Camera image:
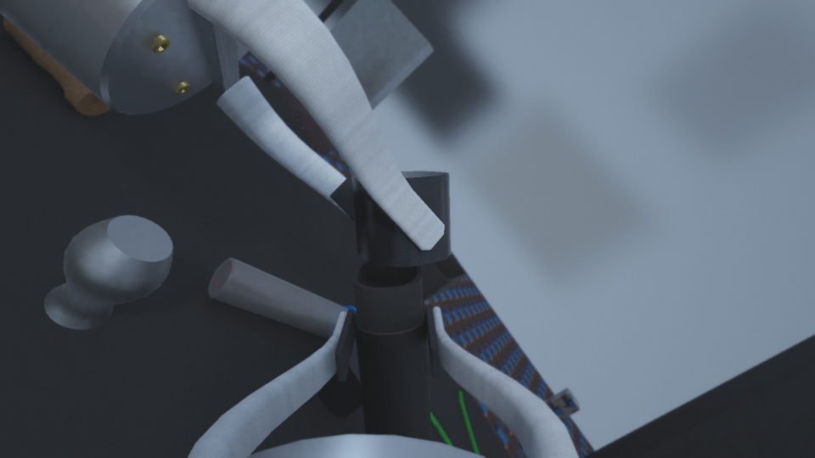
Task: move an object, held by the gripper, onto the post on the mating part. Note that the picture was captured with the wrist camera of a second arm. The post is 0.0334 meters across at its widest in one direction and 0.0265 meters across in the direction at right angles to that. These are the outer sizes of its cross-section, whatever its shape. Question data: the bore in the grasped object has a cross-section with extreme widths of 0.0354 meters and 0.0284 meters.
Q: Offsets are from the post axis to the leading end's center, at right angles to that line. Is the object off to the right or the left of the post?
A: It's off to the right.
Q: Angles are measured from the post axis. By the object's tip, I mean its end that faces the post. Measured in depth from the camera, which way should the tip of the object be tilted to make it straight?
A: Away from the camera
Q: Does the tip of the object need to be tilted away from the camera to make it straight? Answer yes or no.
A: yes
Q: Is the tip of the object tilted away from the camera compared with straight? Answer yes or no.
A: no
